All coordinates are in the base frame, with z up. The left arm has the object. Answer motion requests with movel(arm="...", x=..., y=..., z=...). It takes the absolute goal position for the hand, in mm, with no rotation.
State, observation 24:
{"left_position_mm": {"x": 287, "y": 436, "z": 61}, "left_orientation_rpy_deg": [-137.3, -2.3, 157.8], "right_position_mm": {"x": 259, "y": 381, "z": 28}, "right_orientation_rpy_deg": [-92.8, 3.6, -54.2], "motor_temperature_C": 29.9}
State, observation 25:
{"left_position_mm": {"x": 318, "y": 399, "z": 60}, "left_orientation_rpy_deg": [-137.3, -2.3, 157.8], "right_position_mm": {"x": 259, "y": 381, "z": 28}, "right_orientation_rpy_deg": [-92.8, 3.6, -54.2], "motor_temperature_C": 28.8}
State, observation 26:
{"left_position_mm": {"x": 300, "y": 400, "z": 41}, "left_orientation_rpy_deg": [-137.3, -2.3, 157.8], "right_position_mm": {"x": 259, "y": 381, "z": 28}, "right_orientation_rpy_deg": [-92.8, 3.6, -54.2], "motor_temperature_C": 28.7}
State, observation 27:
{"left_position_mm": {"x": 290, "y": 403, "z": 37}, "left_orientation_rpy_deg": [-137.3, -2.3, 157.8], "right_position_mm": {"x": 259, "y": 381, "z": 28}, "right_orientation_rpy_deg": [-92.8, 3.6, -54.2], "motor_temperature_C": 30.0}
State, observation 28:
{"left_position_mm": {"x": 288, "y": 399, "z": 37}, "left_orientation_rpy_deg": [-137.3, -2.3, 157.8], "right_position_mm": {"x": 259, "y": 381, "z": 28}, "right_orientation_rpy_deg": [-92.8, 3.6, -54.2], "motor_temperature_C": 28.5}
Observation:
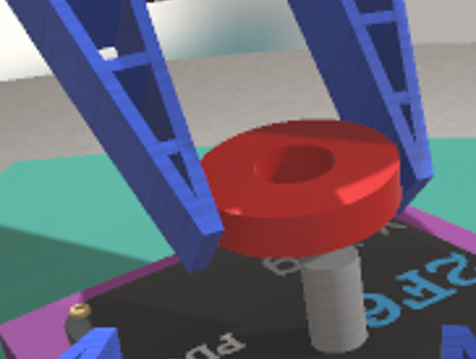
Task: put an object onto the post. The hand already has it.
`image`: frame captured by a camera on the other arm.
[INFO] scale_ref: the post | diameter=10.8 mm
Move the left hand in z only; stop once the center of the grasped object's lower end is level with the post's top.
movel(arm="left", x=288, y=399, z=26)
